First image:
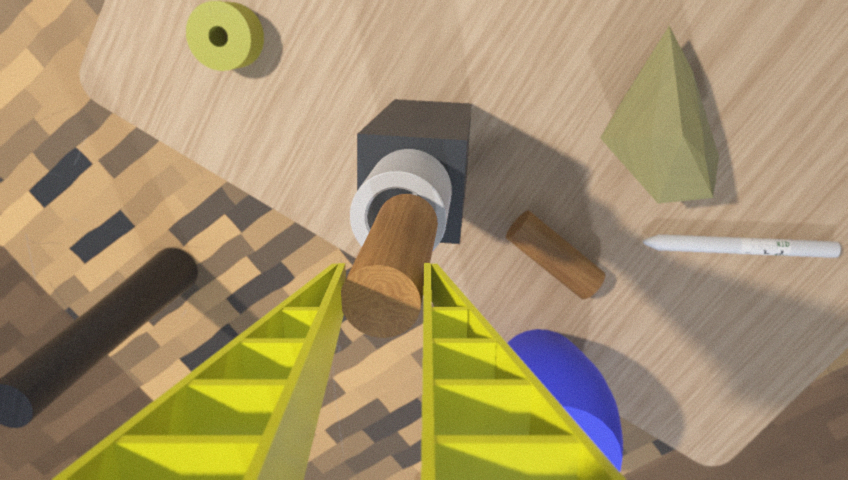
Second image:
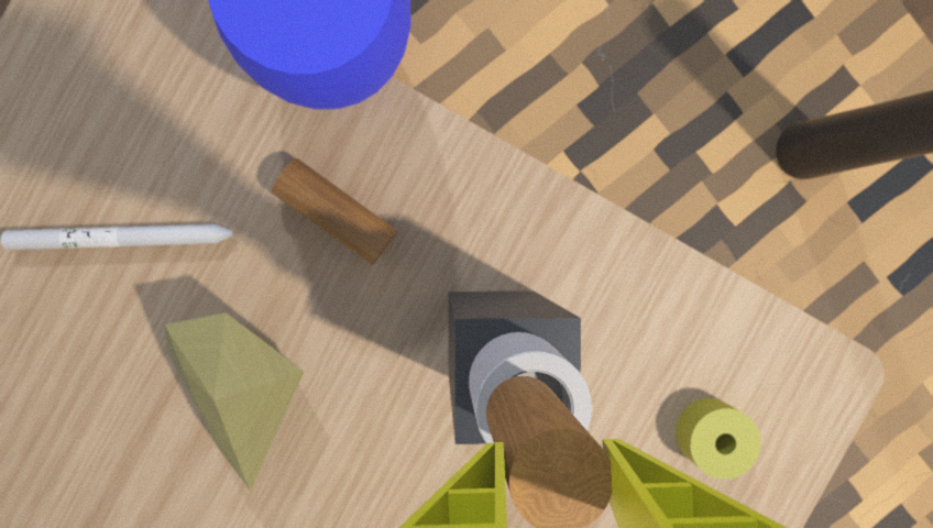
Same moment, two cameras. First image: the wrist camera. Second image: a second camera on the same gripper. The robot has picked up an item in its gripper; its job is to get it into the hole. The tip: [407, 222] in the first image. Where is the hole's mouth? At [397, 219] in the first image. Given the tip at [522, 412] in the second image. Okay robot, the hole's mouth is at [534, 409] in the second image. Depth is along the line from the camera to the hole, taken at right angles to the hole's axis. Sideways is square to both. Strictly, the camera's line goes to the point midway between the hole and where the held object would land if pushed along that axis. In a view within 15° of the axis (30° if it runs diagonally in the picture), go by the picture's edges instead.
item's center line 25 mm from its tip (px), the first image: [396, 254]
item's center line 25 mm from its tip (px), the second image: [537, 438]
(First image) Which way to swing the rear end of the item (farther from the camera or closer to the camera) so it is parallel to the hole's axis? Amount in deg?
2° closer
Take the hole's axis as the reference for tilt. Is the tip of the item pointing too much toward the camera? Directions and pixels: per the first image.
Yes
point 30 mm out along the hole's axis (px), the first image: [383, 253]
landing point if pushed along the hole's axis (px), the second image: [521, 409]
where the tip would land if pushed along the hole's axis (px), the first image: [408, 220]
